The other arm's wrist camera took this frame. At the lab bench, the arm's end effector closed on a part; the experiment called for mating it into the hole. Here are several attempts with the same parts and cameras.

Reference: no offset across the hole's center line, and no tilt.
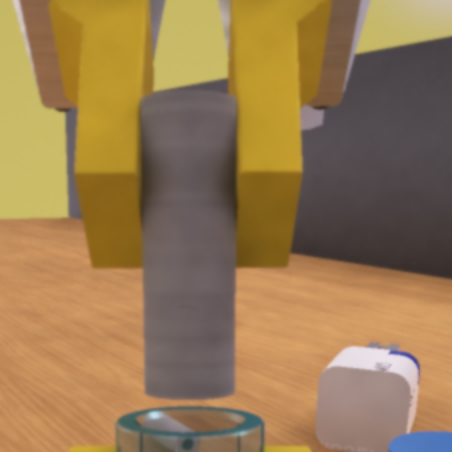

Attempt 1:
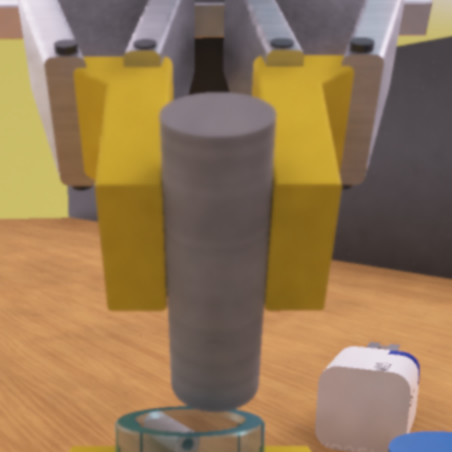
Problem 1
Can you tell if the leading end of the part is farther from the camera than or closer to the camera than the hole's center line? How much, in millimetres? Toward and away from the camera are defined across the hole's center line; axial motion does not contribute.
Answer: 3.9 mm farther
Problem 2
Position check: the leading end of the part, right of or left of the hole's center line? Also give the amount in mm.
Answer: 4.5 mm right
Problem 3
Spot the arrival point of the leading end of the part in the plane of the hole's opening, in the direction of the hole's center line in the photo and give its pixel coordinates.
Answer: (214,415)
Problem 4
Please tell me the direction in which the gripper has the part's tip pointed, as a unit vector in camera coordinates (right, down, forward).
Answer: [0.02, 0.75, 0.66]

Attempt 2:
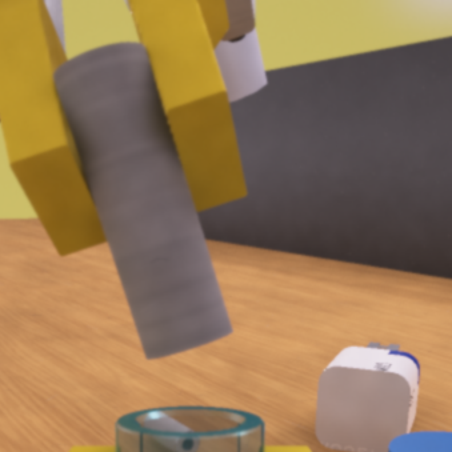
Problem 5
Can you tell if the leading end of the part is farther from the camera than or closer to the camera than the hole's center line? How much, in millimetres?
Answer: 0.1 mm farther
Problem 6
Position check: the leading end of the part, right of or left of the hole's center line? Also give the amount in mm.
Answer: 0.0 mm
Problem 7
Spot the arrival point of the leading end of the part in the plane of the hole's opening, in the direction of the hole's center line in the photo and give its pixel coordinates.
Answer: (189,419)
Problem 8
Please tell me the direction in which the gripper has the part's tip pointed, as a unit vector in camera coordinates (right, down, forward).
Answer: [0.31, 0.94, 0.15]

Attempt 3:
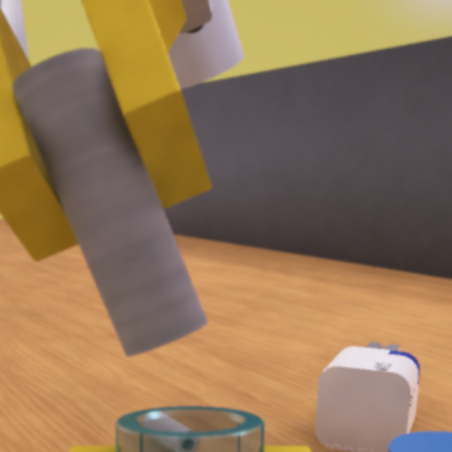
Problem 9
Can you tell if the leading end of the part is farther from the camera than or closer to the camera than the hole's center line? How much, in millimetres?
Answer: 3.8 mm farther
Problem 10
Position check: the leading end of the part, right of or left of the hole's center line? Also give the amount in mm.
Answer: 4.0 mm left
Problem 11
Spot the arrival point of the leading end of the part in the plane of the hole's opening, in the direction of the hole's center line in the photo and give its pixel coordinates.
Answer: (167,415)
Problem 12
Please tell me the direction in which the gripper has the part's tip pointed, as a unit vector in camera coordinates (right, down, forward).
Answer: [0.38, 0.91, 0.17]

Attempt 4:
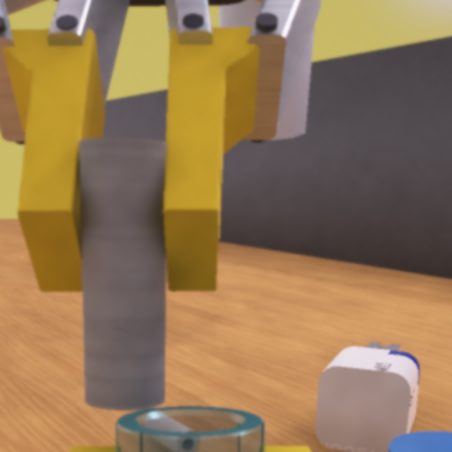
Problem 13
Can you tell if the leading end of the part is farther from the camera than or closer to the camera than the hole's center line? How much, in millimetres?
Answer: 16.3 mm farther
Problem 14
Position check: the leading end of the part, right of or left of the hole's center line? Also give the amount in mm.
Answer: 12.0 mm left
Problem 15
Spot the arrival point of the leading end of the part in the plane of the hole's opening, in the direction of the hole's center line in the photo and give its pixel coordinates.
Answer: (125,403)
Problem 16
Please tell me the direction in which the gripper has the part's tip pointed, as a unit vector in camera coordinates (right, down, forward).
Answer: [-0.01, 0.97, 0.23]

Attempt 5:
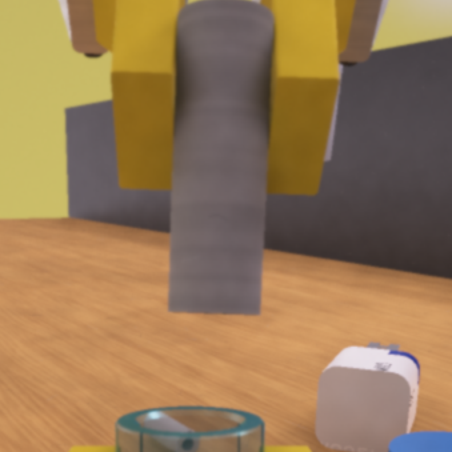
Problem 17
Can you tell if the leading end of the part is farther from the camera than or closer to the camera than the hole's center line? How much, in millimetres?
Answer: 0.7 mm closer
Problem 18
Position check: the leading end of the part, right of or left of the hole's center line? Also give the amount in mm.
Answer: 4.2 mm right
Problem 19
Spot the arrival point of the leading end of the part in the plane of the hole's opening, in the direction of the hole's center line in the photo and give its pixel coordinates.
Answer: (213,420)
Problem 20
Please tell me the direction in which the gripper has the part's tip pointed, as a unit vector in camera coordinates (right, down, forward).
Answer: [-0.04, 1.00, 0.09]

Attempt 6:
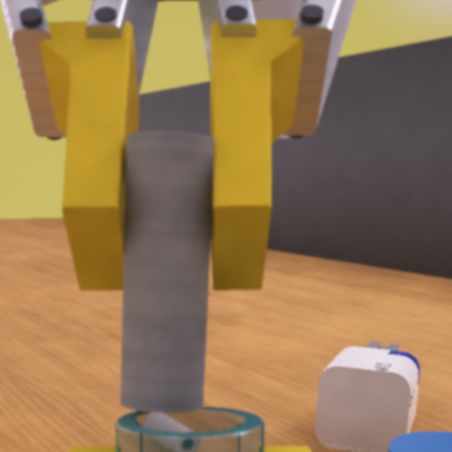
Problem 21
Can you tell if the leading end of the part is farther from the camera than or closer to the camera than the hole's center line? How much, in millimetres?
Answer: 10.4 mm farther
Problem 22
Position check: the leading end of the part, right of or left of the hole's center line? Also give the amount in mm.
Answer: 5.1 mm left
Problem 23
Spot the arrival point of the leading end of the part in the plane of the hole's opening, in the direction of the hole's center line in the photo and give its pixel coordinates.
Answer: (161,408)
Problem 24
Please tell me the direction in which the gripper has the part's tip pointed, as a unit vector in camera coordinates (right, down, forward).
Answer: [-0.04, 0.99, 0.16]
